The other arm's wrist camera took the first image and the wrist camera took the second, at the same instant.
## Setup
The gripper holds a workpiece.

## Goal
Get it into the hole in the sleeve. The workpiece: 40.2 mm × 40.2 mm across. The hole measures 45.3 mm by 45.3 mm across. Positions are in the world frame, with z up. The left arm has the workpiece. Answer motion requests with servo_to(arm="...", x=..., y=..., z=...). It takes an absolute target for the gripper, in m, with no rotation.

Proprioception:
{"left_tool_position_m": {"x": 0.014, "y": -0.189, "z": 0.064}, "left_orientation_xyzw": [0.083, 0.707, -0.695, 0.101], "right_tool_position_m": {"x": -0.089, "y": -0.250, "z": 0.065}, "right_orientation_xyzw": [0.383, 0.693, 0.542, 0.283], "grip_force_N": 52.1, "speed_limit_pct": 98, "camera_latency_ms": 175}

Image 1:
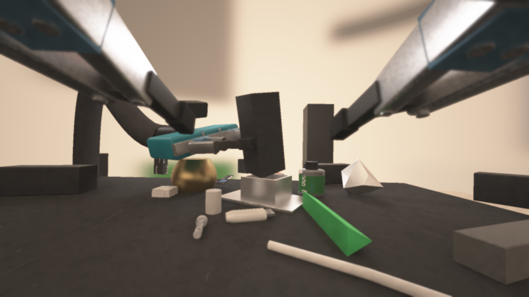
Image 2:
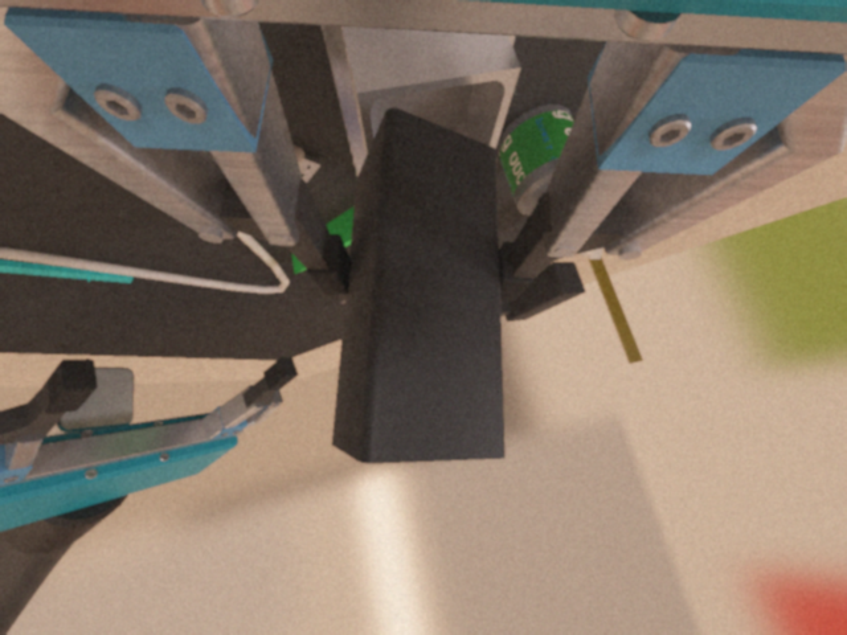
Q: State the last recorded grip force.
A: 52.1 N

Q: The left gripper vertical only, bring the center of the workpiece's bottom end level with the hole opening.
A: servo_to(arm="left", x=0.014, y=-0.189, z=0.055)
